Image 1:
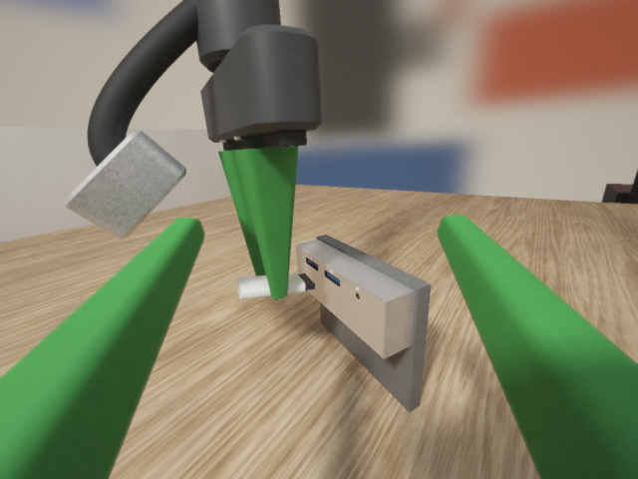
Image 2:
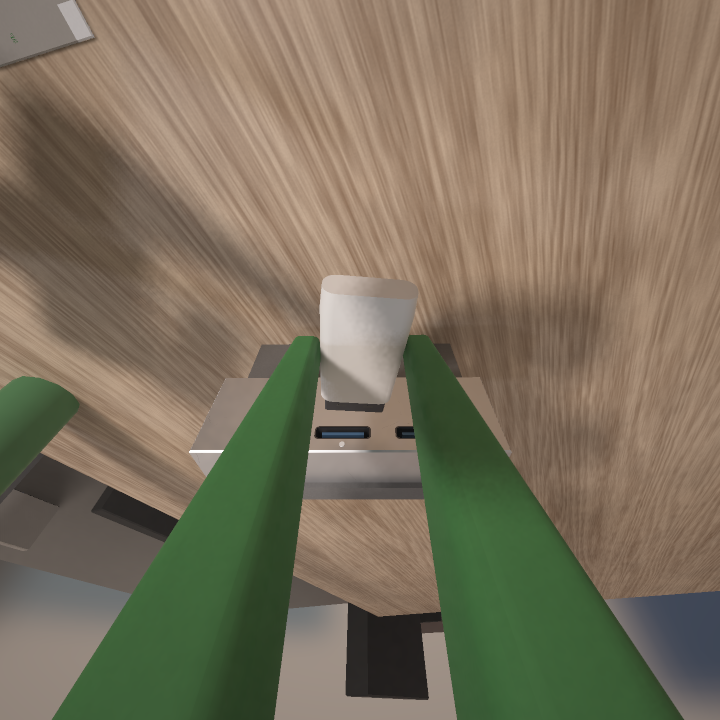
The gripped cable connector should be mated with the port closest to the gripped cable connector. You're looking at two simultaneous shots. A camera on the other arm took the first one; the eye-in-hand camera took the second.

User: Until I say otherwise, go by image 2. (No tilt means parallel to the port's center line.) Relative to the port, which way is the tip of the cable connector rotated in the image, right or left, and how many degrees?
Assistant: Left, 5 degrees
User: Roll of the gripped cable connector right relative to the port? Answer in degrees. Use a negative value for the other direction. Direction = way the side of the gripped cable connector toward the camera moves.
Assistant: 1
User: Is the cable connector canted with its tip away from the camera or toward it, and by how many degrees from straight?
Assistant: Tip away from the camera, 8°
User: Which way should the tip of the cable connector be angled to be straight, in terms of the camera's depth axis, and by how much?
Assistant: Toward the camera, 8°
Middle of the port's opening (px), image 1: (331, 278)
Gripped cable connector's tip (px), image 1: (309, 281)
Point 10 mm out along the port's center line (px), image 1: (319, 281)
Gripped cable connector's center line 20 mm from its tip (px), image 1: (282, 284)
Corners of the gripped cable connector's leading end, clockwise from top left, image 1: (304, 272), (315, 283), (315, 289), (304, 278)
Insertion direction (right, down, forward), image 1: [0.87, -0.19, 0.45]
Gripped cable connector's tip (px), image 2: (354, 406)
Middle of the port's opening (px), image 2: (342, 432)
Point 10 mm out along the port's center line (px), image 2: (341, 415)
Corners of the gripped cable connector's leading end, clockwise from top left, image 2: (325, 399), (382, 402), (383, 413), (324, 410)
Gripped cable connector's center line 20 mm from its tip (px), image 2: (359, 368)
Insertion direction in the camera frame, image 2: [0.01, 0.76, 0.65]
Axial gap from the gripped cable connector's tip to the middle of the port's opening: 15 mm
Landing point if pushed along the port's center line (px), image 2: (355, 432)
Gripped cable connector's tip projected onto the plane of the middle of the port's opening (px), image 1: (328, 275)
